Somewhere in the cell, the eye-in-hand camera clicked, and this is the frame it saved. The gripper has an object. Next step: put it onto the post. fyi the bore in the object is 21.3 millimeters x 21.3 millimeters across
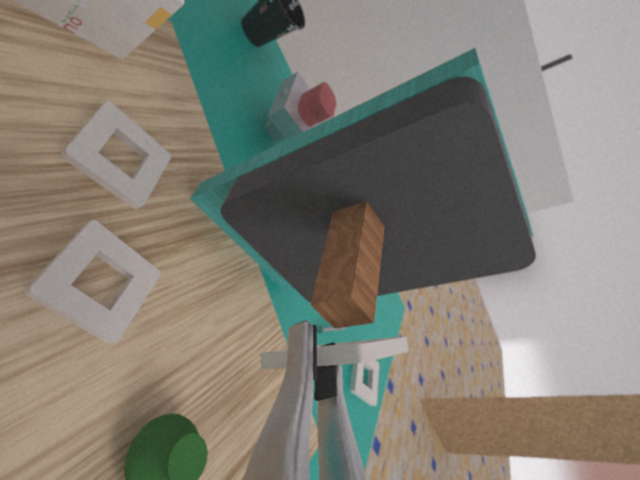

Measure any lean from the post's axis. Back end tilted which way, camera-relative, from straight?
Away from the camera.
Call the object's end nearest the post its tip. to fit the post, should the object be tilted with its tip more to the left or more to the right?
right
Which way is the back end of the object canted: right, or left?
It's canted right.
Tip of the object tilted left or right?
Left
